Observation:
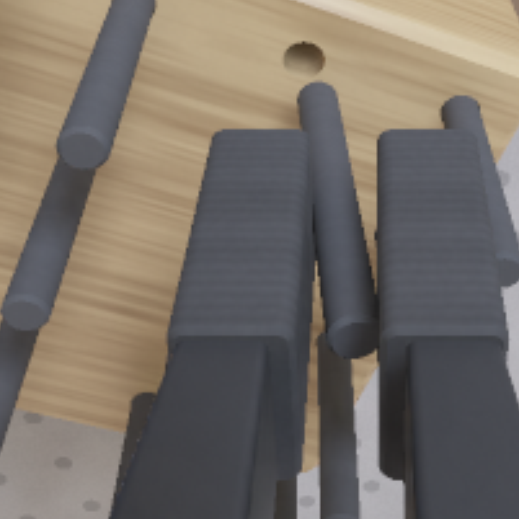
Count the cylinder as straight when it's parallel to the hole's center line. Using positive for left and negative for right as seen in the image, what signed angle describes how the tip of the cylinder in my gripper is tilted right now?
3.9°
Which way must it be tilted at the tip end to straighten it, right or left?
right
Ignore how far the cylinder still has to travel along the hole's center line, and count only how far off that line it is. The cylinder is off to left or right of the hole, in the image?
Right
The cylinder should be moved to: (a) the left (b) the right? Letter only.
a
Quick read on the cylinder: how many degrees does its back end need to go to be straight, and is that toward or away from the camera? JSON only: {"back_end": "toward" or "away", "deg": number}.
{"back_end": "away", "deg": 3.0}
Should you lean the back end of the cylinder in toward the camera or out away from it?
away
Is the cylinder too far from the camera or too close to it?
Too far from the camera, by 3.2 mm.
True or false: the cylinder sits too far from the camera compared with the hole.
True
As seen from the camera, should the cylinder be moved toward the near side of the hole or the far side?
near
